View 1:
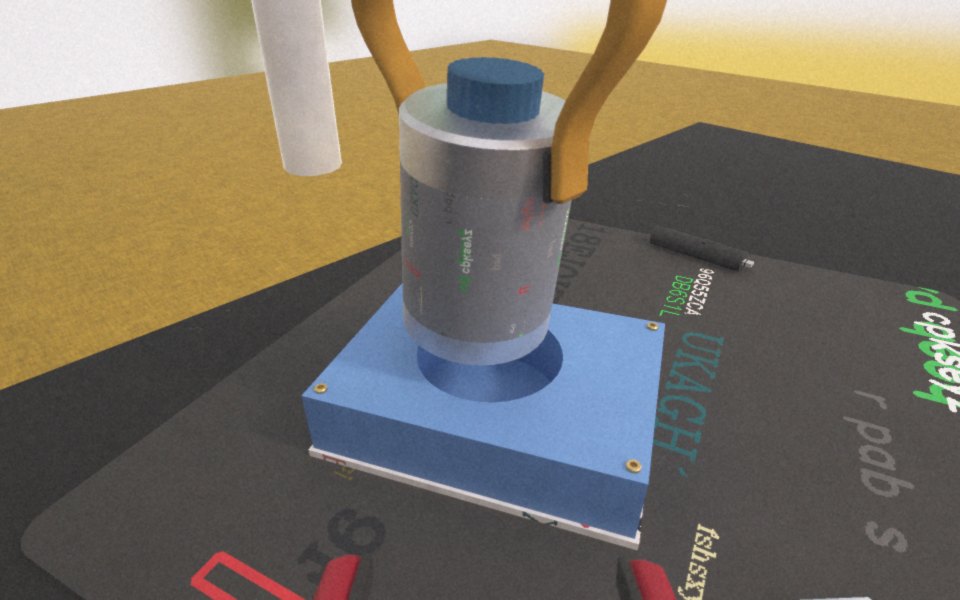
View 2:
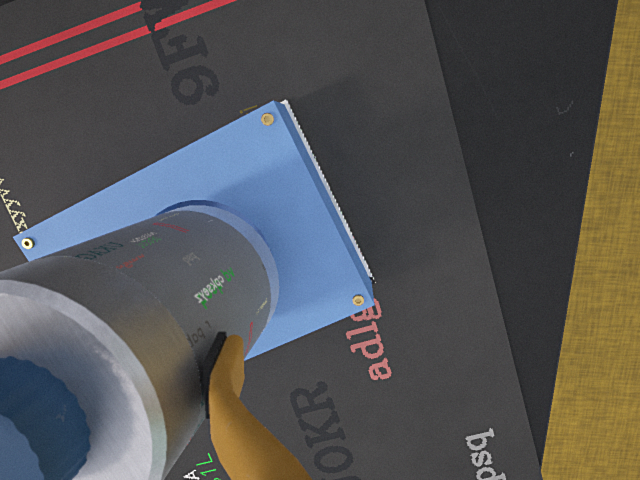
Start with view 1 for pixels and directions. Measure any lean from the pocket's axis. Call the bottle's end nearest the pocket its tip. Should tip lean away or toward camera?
toward
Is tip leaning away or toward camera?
away
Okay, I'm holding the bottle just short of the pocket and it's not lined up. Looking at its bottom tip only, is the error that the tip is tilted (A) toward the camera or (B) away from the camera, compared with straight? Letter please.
B
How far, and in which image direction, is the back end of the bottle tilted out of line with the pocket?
4° to the right
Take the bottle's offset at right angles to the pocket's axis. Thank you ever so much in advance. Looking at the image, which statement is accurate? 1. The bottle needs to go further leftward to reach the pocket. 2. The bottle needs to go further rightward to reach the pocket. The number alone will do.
2
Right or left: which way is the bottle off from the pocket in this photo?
It's off to the left.
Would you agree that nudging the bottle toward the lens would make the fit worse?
No
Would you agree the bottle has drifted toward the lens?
No
